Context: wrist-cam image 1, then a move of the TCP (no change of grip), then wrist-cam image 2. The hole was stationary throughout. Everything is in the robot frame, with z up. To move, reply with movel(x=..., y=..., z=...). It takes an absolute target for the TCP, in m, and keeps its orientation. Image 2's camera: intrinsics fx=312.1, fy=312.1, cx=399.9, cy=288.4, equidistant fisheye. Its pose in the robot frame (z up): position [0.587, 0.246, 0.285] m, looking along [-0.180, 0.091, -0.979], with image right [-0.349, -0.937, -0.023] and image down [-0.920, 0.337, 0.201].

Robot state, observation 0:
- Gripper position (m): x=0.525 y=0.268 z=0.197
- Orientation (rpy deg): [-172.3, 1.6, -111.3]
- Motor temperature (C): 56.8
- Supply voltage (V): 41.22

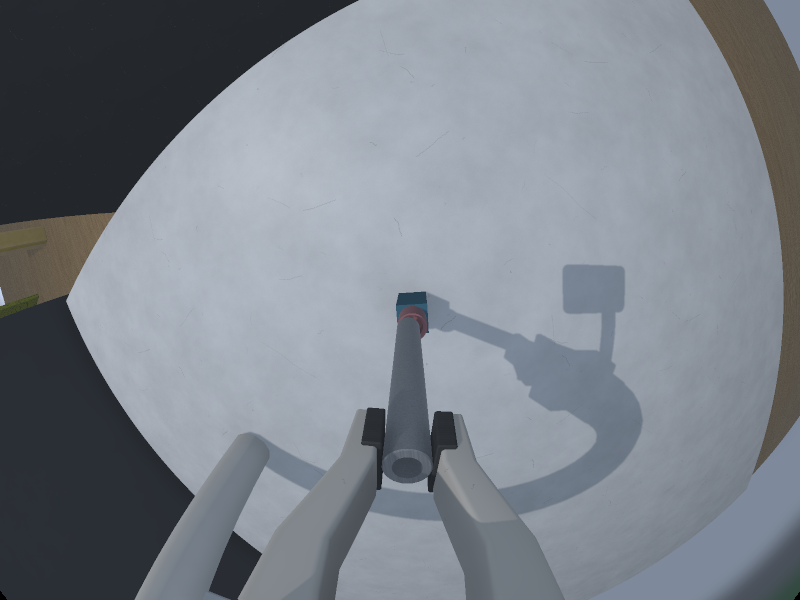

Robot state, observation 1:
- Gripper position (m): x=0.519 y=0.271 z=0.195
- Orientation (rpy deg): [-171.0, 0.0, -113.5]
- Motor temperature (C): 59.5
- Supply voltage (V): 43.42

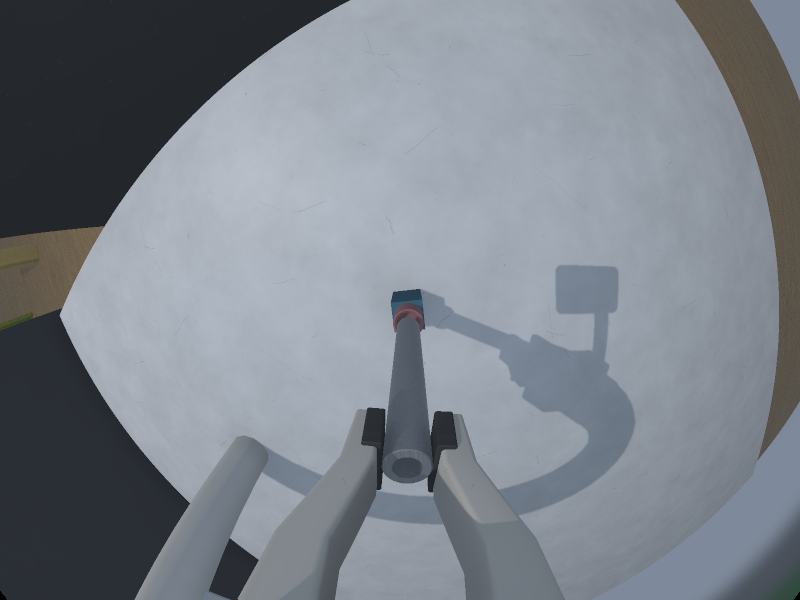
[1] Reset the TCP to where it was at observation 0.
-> movel(x=0.525, y=0.268, z=0.197)
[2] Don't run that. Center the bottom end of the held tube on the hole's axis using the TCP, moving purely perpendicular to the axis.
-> movel(x=0.519, y=0.271, z=0.195)
